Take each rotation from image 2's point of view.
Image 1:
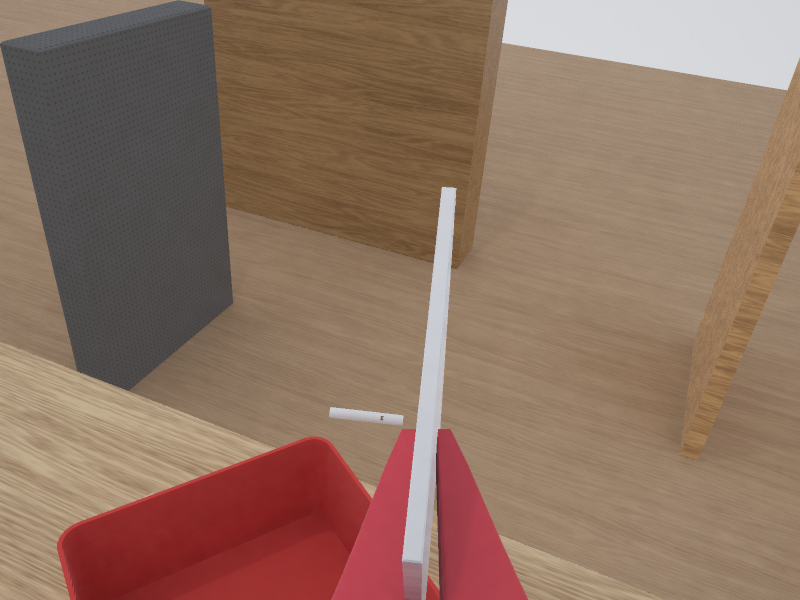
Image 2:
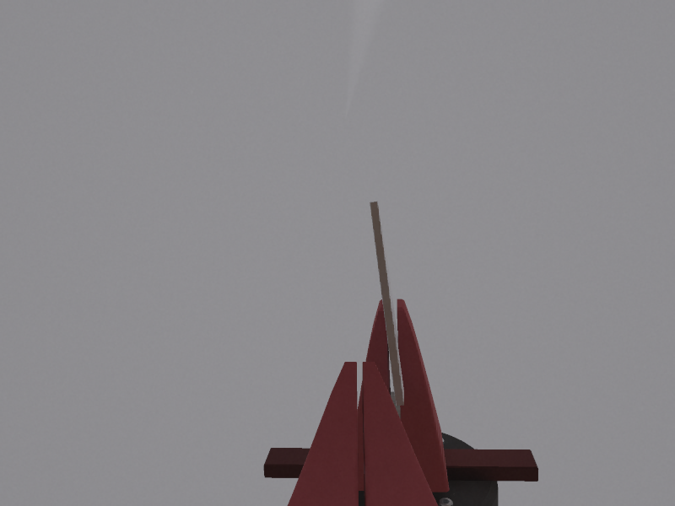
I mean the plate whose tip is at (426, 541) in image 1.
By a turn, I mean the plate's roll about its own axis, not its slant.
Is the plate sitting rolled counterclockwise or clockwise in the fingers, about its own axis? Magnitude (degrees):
6° counterclockwise
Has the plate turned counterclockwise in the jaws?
yes
